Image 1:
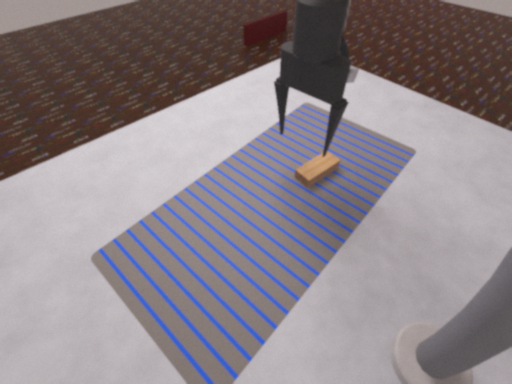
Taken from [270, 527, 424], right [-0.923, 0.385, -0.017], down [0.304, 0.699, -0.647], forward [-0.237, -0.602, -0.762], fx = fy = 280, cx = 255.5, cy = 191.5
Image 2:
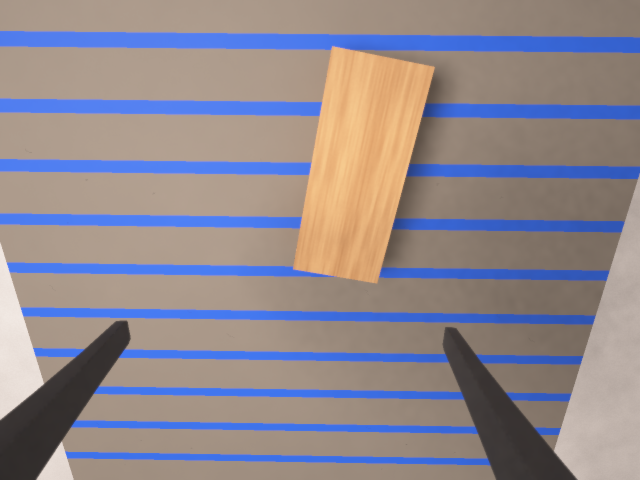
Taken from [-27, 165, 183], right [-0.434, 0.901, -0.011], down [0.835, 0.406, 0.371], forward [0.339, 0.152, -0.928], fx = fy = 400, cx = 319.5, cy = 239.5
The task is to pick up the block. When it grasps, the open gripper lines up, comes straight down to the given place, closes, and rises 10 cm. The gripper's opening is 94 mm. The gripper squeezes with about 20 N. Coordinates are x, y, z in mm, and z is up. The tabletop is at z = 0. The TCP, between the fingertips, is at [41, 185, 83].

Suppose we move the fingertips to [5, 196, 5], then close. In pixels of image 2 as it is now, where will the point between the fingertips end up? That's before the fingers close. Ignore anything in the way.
[357, 180]

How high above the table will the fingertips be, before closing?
5 mm

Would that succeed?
Yes.
